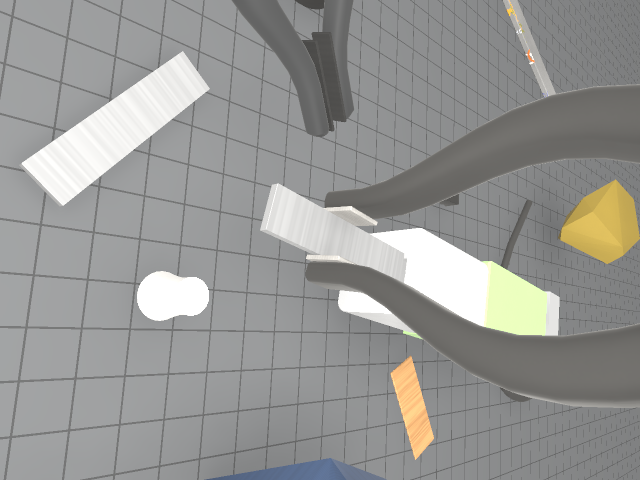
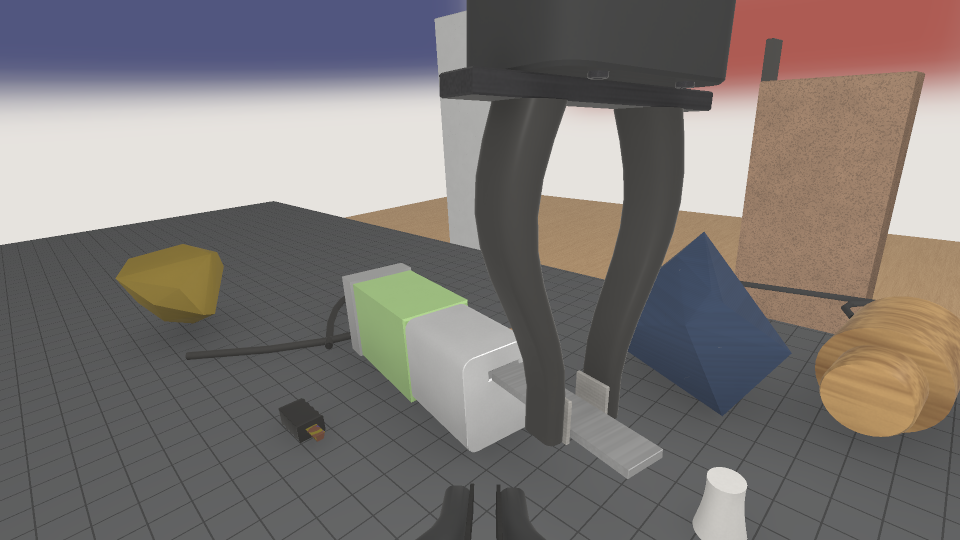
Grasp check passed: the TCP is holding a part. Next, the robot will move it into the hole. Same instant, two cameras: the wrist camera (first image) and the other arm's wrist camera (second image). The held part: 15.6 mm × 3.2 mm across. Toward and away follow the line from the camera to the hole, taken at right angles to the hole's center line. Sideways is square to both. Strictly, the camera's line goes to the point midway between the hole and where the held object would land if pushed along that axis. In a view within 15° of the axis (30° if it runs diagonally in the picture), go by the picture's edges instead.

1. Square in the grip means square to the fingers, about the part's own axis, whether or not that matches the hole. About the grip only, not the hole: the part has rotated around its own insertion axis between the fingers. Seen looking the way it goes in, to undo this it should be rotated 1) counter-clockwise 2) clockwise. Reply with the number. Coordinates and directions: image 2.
2
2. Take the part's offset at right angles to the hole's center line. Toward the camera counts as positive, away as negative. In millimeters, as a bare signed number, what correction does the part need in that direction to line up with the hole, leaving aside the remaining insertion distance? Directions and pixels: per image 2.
-2
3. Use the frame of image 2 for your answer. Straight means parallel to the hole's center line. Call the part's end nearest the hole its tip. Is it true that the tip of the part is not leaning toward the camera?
Yes
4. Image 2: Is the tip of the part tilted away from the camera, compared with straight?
Yes
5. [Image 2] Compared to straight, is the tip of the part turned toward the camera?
No
